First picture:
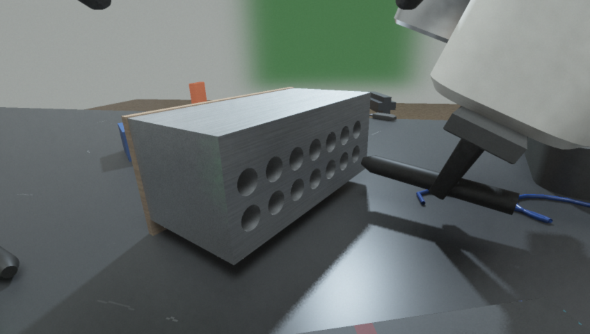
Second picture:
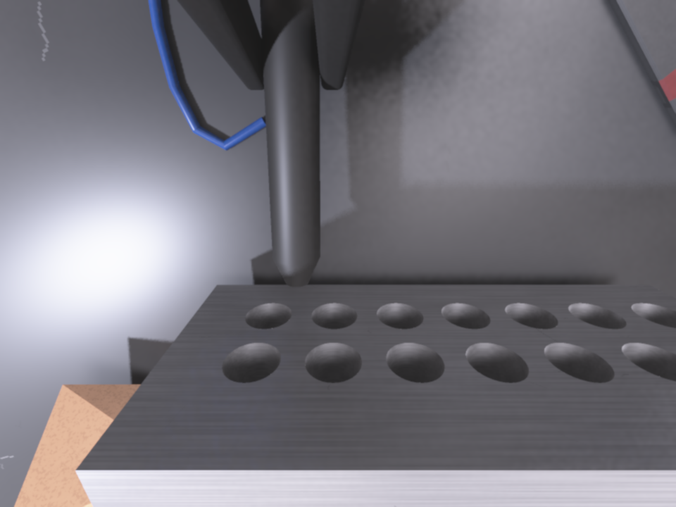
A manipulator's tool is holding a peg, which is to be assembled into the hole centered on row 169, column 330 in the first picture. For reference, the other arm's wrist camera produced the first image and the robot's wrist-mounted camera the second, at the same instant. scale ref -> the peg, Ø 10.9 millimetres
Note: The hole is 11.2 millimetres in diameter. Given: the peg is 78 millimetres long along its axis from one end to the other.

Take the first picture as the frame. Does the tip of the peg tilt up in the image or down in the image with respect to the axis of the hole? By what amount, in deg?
Up, 5°

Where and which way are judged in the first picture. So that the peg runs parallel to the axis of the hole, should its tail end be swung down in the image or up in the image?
Up

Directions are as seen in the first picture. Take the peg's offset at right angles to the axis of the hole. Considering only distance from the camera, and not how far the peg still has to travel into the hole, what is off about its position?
It is too far from the camera

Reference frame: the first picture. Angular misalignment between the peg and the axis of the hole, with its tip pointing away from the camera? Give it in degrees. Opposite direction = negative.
-1
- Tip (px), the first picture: (363, 161)
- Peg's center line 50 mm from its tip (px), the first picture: (451, 186)
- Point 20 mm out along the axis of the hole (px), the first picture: (363, 176)
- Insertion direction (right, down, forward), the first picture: [-0.80, -0.19, 0.56]
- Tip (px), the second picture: (297, 282)
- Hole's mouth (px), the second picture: (399, 315)
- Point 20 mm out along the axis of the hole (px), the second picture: (406, 237)
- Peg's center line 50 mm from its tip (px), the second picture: (291, 36)
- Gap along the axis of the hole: 8 mm
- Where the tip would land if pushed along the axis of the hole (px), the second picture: (299, 312)
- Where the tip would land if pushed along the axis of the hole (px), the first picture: (350, 158)
